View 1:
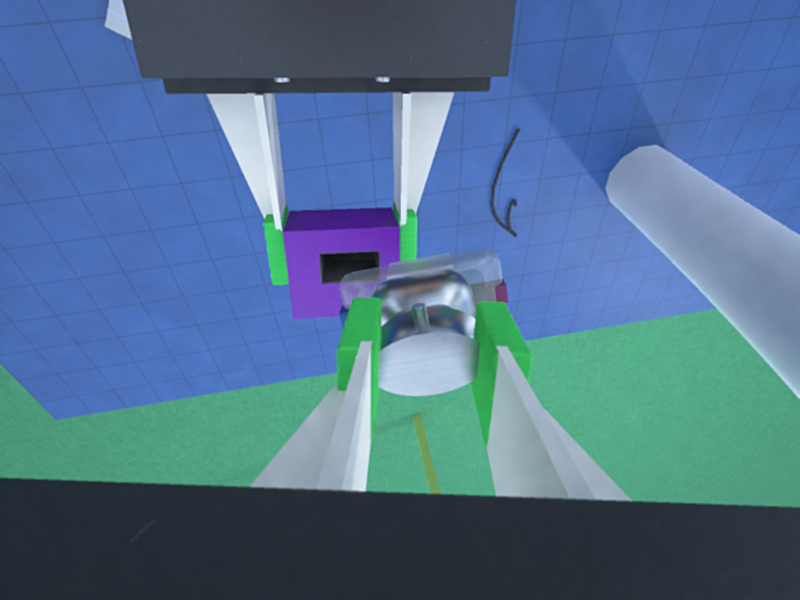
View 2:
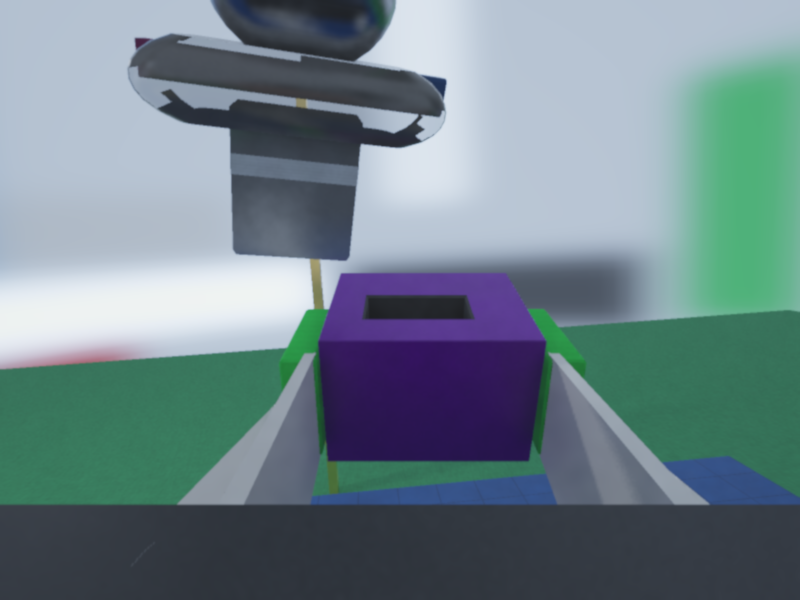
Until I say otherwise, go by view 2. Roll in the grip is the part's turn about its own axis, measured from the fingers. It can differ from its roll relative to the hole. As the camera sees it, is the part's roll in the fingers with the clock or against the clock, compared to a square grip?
against the clock
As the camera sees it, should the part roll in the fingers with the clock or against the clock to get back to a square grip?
with the clock
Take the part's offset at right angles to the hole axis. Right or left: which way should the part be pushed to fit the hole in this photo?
It should be pushed to the right.
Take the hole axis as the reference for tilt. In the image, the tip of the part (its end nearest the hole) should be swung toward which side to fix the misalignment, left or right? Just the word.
right
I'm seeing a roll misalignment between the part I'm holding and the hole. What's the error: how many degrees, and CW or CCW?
10° CCW
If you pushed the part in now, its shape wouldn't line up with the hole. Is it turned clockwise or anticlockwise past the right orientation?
It's turned anticlockwise past it.
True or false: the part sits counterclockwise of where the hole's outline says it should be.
True.
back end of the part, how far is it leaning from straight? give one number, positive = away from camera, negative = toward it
-5°
